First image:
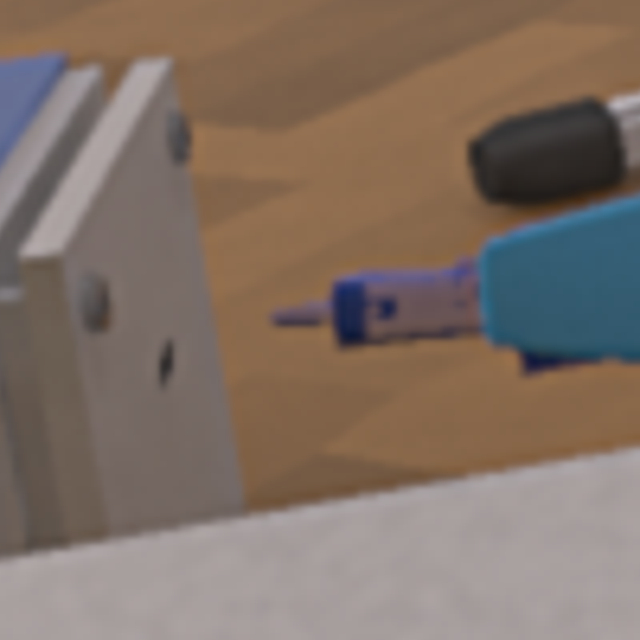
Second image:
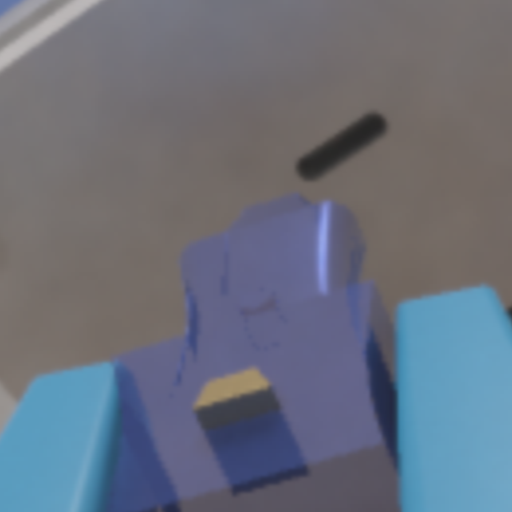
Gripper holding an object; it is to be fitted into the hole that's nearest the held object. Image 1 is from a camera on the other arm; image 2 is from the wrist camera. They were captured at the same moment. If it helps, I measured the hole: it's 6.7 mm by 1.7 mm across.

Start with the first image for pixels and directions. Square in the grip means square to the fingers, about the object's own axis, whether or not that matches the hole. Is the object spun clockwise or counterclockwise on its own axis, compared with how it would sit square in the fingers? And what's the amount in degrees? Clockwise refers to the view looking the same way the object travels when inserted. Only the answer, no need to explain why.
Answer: 6° counterclockwise
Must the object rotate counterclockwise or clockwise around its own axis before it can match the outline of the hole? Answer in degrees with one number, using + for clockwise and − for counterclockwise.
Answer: -15
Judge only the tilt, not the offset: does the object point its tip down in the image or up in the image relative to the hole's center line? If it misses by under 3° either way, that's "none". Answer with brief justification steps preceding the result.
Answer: Tip at [275, 317]
10 mm back along its center line: [402, 307]
If it were straight, that would be at [404, 301]
The difference has a component of 5.2 px down in the image
At about 13.23 px/mm, that's 5.2 / 13.23 = 0.4 mm
Its tail end leans asin(0.4 / 10) = 2° that way, so its tip points up in the image
Final answer: none
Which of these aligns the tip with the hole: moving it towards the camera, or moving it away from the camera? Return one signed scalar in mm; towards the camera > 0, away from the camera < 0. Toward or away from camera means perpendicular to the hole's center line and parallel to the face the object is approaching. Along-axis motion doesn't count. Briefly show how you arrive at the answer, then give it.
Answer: The first image: tip at [275, 317], hole at [166, 363]
The second image: tip at [272, 205], hole at [341, 147]
Let g be the gap along the axis, d the offset away from the first image's camera, and s the offset downward in the first image
s ≈ -2.5 mm
In the first image it looks 8.6 mm out along the axis: 0.98 g + 0.19 d = 8.6
In the second image it looks -5.3 mm across the axis (right is positive): 1.0 d + 0.06 s = -5.3
Solving: g = 9.8 mm, d = -5.1 mm
Final answer: -5.1
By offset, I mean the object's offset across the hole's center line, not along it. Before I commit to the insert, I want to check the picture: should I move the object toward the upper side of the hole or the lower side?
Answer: Move it toward the lower side in the picture.
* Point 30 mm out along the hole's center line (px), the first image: [546, 317]
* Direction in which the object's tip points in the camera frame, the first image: [-0.97, 0.10, 0.20]
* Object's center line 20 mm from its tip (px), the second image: [272, 386]
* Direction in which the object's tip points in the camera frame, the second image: [0.00, -0.58, 0.81]
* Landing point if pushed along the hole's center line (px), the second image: [260, 138]
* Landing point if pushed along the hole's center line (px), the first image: [150, 332]
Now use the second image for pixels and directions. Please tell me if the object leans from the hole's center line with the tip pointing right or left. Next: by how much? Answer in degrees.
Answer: 6° right
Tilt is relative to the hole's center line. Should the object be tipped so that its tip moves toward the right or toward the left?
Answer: Its tip should move toward the left.
